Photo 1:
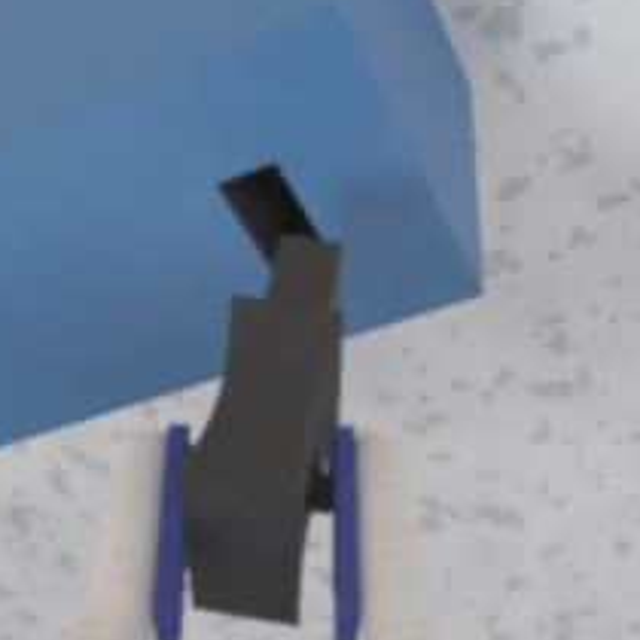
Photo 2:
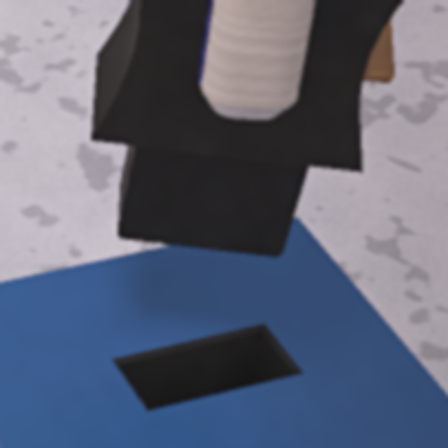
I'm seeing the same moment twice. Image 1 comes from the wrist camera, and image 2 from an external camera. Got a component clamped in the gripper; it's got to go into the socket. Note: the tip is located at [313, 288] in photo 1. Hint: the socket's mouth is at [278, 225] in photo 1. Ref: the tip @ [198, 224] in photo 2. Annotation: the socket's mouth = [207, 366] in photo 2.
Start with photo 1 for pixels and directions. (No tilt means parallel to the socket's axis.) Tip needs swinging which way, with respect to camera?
Away from the camera.
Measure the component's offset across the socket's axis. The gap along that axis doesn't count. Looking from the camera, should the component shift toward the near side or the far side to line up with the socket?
Far side
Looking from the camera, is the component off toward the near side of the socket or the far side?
Near side
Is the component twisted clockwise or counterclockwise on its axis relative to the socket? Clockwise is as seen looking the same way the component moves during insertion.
clockwise
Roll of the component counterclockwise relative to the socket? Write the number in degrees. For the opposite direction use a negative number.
-27
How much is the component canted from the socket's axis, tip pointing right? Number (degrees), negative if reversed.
9
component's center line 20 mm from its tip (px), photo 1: [277, 423]
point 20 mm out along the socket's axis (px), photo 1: [269, 344]
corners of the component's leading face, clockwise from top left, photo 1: [285, 234], [343, 242], [339, 338], [285, 330]
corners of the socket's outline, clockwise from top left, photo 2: [117, 361], [262, 327], [296, 371], [149, 407]
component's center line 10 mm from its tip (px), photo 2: [218, 147]
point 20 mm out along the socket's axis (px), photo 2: [238, 200]
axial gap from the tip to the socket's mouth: 14 mm
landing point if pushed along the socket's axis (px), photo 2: [179, 333]
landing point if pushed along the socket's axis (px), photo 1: [317, 209]
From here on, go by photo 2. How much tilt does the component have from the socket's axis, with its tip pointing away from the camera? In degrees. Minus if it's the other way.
8
